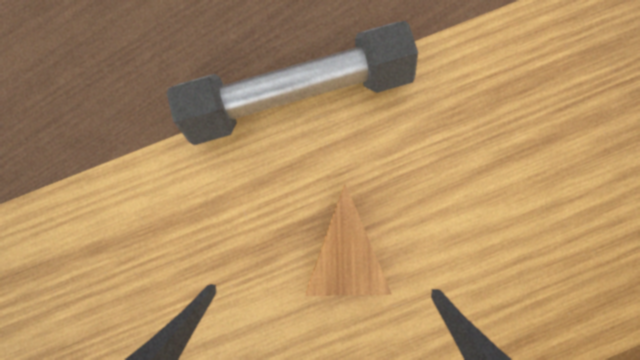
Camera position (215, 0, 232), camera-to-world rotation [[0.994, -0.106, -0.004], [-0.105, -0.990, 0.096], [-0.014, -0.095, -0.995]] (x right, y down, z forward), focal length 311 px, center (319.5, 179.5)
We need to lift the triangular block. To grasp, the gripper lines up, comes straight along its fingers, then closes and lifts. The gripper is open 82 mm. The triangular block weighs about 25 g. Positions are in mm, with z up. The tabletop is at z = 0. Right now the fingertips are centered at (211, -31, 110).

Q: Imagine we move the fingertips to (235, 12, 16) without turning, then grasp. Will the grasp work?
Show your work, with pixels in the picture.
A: Open fingertips: (292, 187) and (410, 189)
Their height above the table: 16 mm
Way in: clear.
The fingers overlap it by 4 mm from their tips.
Width at the pads: 4 mm
Once gripped, the pads press on it about 20° from head-on.
Weight: about 25 g
Center of mass: (346, 255)
The pads can hold that.
Answer: Yes.

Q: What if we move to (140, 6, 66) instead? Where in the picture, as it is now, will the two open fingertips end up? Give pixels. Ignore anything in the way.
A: (106, 211) and (259, 214)

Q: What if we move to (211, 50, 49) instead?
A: (241, 126) and (377, 127)

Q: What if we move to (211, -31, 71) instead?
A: (242, 269) and (405, 272)

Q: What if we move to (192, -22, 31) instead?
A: (227, 246) and (356, 248)

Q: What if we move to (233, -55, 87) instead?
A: (285, 325) and (469, 329)

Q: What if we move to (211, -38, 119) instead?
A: (209, 315) and (442, 320)

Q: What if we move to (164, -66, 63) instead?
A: (162, 344) and (319, 348)

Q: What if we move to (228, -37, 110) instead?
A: (261, 301) and (478, 305)
